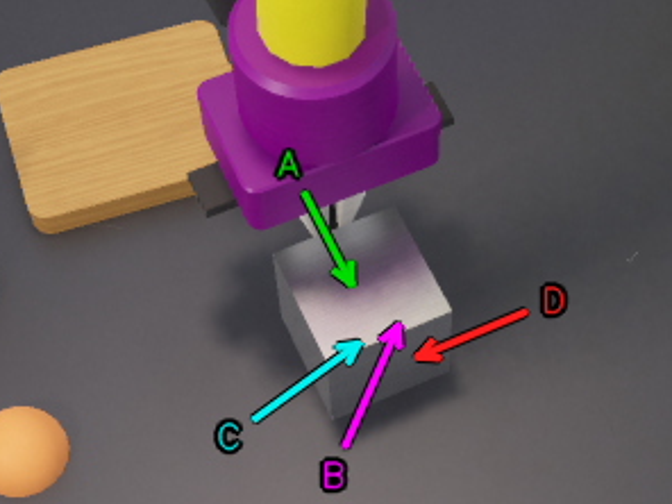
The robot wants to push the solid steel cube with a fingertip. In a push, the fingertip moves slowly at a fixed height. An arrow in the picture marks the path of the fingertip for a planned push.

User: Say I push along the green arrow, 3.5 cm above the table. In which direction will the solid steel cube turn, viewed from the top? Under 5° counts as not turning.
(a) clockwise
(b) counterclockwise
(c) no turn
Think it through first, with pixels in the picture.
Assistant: The push goes from (304, 193) to (351, 283).
In the picture, it goes mostly down.
The center of mass is at (363, 314). Projected to the push's height, it's at (362, 306).
The push's line passes through the center of mass.
Pushing down, through the center of mass, slides it with almost no turn.
Answer: c
